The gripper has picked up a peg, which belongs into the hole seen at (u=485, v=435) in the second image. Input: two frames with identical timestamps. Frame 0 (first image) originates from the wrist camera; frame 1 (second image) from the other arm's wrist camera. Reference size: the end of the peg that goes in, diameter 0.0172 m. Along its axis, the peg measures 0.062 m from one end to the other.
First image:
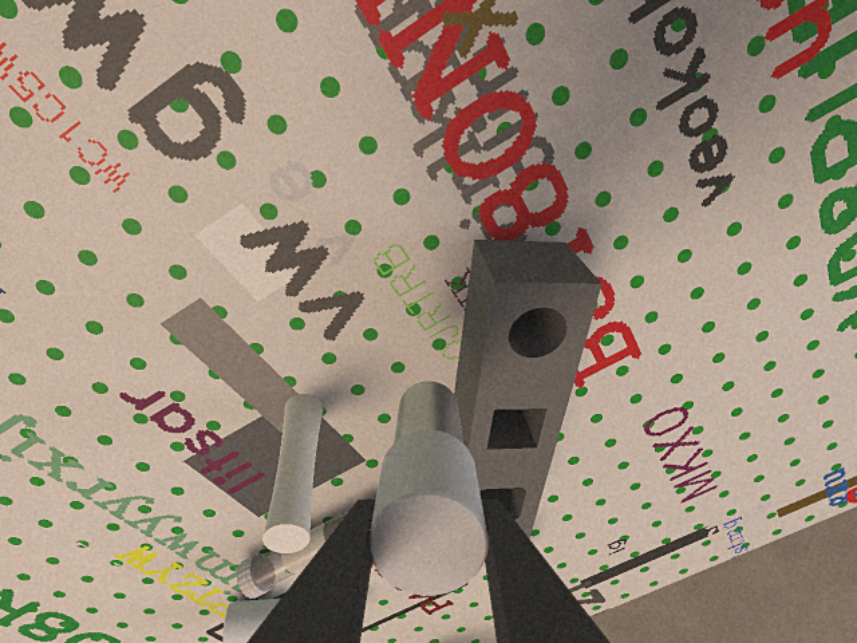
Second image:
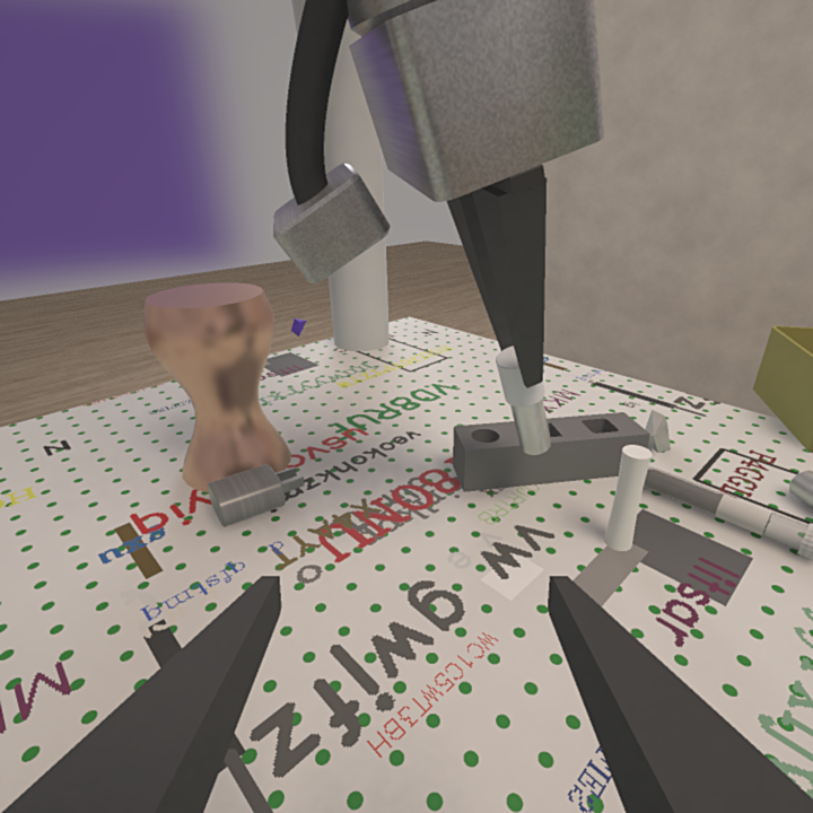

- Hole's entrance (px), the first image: [537, 333]
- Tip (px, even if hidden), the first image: [428, 407]
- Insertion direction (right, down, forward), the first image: [-0.12, -0.52, 0.84]
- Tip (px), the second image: [535, 445]
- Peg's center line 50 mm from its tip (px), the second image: [520, 374]
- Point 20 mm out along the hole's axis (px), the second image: [487, 407]
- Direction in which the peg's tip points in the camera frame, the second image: [0.30, 0.77, 0.57]
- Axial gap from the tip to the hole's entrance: 1.0 cm
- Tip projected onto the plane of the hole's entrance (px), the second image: [534, 459]
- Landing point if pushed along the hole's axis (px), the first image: [424, 386]

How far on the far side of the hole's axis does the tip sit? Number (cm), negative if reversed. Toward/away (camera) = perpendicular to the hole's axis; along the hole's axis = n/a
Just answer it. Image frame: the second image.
-2.3

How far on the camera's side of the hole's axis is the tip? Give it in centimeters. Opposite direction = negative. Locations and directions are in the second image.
2.3

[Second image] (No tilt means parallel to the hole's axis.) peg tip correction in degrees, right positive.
-14

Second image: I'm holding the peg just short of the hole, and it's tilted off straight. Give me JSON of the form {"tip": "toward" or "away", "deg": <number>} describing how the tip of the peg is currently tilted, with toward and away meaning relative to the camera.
{"tip": "away", "deg": 14}

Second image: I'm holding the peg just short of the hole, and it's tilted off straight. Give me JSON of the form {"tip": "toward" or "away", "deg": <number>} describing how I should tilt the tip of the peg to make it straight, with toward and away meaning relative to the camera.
{"tip": "toward", "deg": 14}

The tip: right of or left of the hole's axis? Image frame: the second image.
Right

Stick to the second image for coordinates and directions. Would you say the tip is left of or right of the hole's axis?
Right
